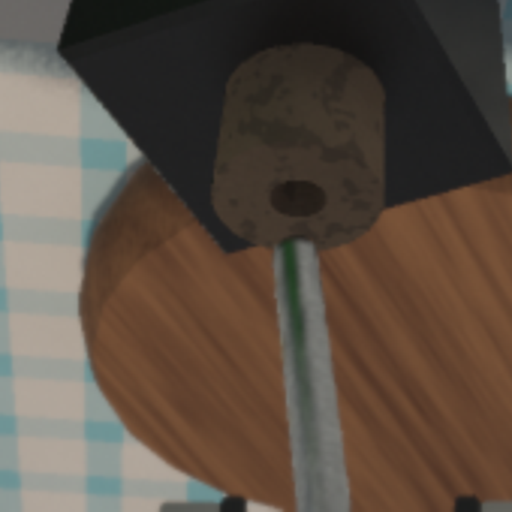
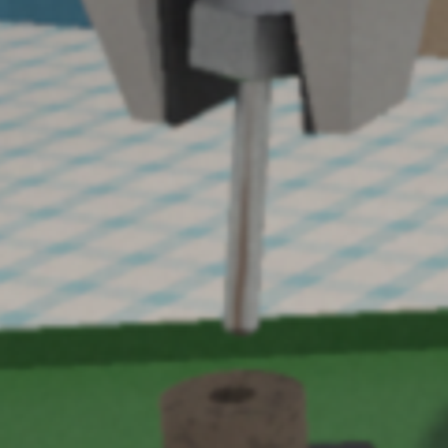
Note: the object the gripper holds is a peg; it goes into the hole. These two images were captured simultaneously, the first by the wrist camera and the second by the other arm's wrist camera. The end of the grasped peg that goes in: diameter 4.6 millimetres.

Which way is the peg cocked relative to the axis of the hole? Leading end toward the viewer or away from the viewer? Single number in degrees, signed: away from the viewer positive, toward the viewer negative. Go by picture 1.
-2.6

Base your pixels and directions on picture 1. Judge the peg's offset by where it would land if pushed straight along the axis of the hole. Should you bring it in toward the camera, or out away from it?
Out away from it

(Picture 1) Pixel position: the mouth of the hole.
(297, 198)

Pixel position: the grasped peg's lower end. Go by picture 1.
(293, 238)

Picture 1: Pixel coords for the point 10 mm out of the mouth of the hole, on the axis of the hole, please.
(292, 279)

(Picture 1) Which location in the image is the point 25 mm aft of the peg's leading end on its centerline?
(322, 490)

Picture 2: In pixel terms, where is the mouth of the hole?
(232, 395)

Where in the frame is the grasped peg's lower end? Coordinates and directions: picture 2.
(239, 334)

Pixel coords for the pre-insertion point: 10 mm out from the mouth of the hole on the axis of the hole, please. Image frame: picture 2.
(227, 321)

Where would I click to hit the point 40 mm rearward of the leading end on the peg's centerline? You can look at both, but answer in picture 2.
(256, 43)

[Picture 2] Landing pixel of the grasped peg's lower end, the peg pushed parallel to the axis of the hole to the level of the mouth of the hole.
(243, 387)

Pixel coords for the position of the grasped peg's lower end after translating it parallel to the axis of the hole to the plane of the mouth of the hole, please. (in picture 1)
(297, 180)

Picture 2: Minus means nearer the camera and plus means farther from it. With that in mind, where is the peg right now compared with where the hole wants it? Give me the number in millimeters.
+3 mm

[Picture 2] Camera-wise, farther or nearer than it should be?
Farther
